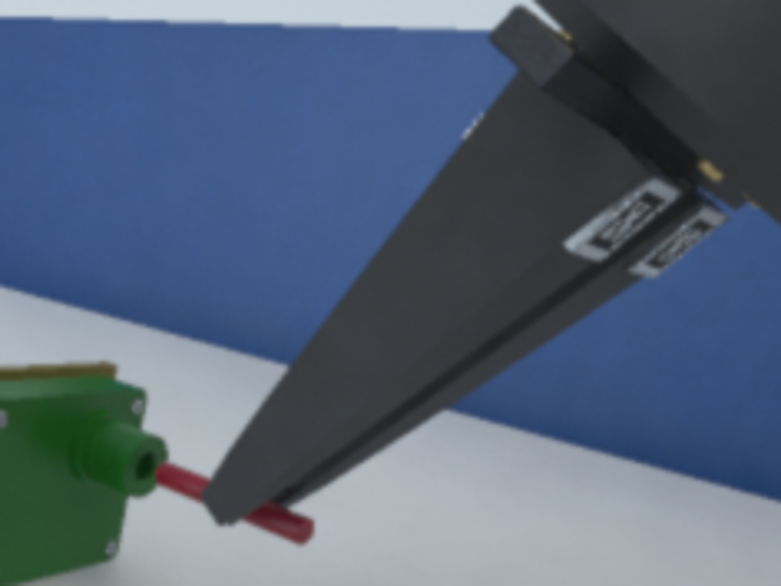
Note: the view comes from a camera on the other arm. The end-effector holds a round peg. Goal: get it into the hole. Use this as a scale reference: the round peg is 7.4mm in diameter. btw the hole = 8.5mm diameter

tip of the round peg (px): (163, 473)
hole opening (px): (146, 467)
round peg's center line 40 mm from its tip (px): (278, 520)
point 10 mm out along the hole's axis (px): (173, 478)
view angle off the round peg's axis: 52°
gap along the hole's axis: 6.0 mm
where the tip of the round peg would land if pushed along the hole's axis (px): (146, 466)
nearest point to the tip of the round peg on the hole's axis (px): (162, 474)
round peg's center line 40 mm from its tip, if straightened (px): (282, 522)
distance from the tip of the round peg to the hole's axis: 0.2 mm
